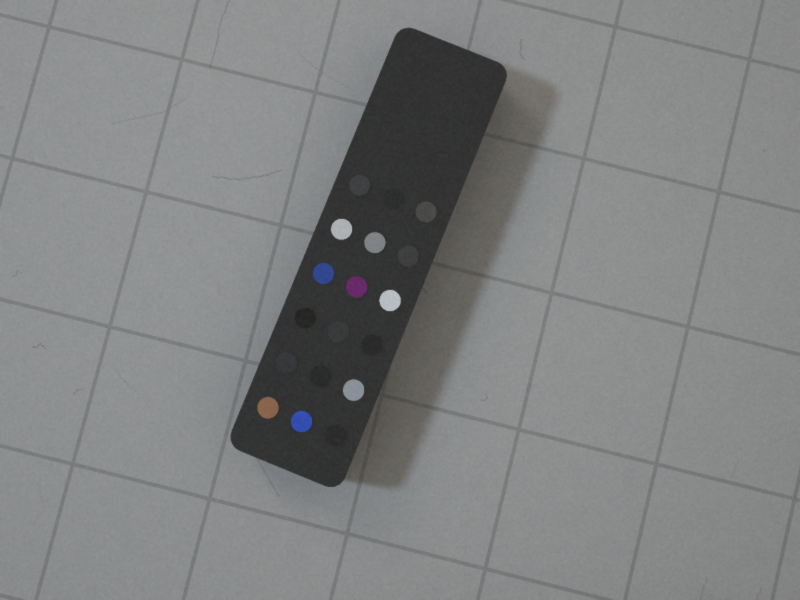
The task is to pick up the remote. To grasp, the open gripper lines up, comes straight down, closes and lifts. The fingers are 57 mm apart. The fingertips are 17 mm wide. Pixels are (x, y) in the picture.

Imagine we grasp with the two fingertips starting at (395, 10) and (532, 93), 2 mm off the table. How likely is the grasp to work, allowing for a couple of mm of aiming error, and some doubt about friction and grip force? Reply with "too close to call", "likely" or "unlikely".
too close to call
